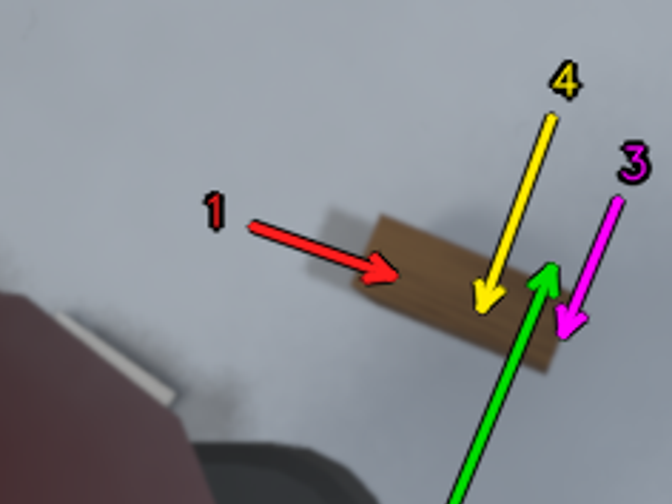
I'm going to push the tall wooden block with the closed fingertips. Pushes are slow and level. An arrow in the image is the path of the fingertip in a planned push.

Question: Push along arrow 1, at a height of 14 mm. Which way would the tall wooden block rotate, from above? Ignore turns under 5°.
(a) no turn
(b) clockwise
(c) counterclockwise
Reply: a
